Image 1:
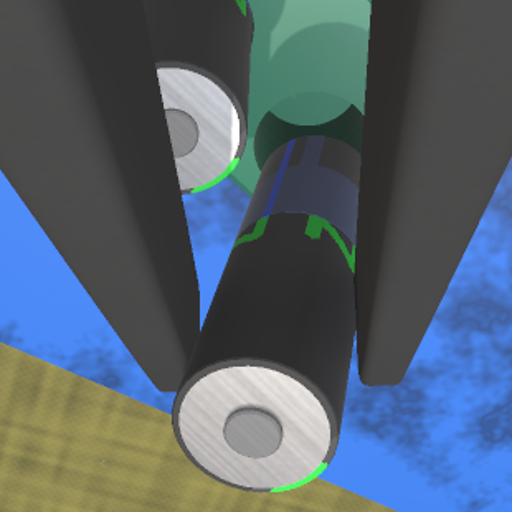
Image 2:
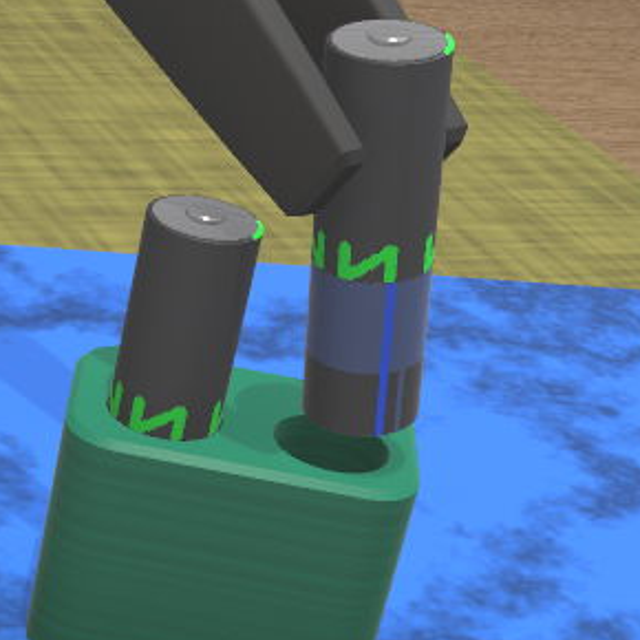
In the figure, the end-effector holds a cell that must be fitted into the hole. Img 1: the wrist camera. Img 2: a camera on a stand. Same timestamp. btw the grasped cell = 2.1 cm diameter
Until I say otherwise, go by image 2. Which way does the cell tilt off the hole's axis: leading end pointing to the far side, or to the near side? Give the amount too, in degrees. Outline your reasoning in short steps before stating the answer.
If it were straight, the cell would be seen about 65° from end-on
It's seen about 61° from end-on
Its rear end leans 65 - 61 = 4° to the near side, so its leading end points to the far side
Answer: Far side, 4°
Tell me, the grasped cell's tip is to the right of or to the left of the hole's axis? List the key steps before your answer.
Leading end at (359, 408), hole at (331, 443)
Gap along the axis ≈ 9.1 mm
Pushed straight in, it lands at (348, 452)
Its miss has a component of 18.8 px right
Scale that way ≈ 5.51 px/mm
Offset = 18.8 / 5.51 = 3.4 mm
Answer: Right
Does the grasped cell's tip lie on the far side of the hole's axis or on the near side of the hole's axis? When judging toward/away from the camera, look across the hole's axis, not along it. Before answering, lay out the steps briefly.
Image 2: leading end at (359, 408), hole at (331, 443)
Image 1: leading end at (317, 189), hole at (313, 146)
Let g be the gap along the axis, d the offset away from image 2's camera, and s the offset to the right in image 2
s ≈ 3.4 mm
In image 2 it looks 7.3 mm out along the axis: 0.89 g + 0.45 d = 7.3
In image 1 it looks 0.2 mm across the axis (right is positive): 0.85 d + 0.52 s = 0.2
Solving: g = 9.1 mm, d = -1.8 mm
Answer: Near side
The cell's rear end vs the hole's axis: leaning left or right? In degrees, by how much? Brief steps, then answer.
Leading end at (359, 408)
50 mm back along its center line: (380, 152)
If it were straight, that would be at (427, 151)
The difference has a component of 44.7 px left
At about 5.96 px/mm, that's 44.7 / 5.96 = 7.5 mm
Its rear end leans asin(7.5 / 50) = 9° that way, so its leading end points right
Answer: Left, 9°
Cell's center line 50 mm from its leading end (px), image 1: (277, 341)
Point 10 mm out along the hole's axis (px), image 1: (314, 173)
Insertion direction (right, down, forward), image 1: [0.01, -0.60, 0.80]
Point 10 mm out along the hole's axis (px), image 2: (343, 395)
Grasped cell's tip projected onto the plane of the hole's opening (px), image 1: (315, 165)
